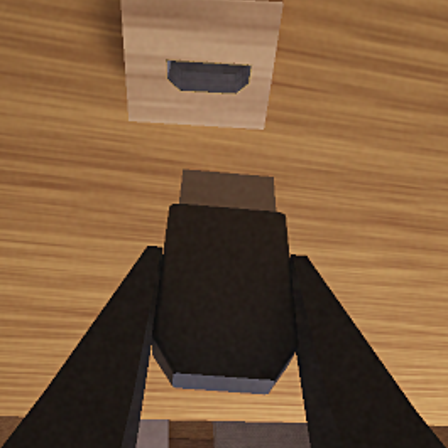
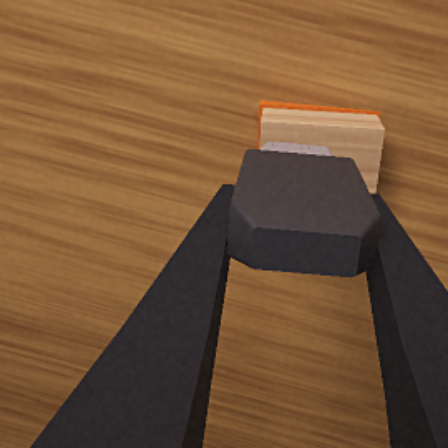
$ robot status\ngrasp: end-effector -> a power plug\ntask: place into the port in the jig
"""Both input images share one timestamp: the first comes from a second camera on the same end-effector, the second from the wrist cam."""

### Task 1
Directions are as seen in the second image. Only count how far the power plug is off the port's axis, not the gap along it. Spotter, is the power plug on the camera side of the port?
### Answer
Yes

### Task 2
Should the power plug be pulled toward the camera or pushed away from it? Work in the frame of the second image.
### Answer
pushed

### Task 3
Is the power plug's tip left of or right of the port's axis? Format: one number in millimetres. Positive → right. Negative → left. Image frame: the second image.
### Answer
-4.1

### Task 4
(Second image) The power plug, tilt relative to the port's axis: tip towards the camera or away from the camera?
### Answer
away
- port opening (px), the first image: [208, 77]
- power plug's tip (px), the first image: [226, 183]
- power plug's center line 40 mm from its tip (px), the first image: [223, 335]
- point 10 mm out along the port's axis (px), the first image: [207, 95]
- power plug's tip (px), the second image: [296, 159]
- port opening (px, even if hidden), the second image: [310, 169]
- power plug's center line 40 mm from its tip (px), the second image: [302, 227]
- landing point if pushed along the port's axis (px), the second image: [295, 124]
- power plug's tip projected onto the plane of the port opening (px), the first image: [226, 126]
